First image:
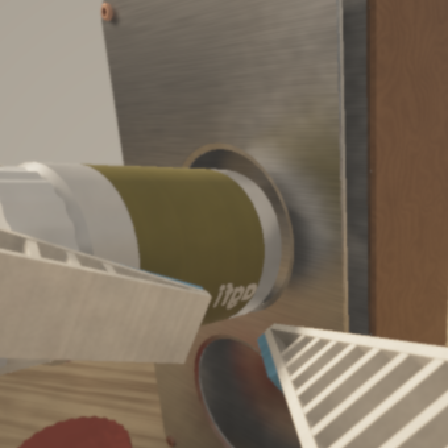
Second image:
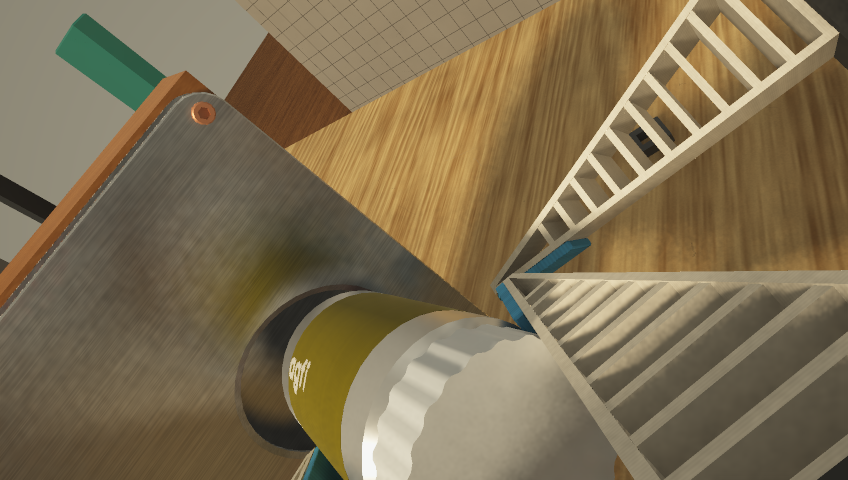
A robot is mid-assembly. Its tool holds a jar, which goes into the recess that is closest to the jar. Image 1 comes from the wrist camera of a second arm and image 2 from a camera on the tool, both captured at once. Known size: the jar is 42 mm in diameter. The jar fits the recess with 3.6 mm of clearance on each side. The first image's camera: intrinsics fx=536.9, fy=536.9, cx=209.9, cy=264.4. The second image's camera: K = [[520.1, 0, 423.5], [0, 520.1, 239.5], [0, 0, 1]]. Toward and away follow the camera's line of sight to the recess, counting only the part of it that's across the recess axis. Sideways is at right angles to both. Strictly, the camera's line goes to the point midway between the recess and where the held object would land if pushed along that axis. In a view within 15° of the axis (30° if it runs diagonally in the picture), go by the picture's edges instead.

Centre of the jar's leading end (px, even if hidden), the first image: [225, 243]
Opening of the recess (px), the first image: [227, 230]
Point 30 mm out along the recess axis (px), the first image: [146, 258]
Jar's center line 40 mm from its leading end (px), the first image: [114, 256]
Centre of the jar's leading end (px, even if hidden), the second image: [356, 365]
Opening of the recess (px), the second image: [329, 373]
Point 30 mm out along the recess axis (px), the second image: [378, 424]
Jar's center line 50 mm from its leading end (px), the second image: [444, 418]
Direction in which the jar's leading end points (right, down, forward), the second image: [-0.46, 0.01, 0.89]
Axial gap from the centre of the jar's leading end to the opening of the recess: 7.1 mm
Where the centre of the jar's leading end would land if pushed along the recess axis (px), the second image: [345, 355]
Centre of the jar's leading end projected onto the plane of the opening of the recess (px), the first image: [242, 237]

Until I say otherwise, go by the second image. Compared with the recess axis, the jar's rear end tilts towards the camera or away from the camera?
Towards

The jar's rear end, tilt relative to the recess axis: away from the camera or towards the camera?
Towards

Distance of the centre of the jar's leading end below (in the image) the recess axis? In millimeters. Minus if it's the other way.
-6.7

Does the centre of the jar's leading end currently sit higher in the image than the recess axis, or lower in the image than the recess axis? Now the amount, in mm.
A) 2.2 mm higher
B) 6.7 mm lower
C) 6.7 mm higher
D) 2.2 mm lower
C

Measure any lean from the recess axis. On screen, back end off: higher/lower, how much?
Higher, 4°
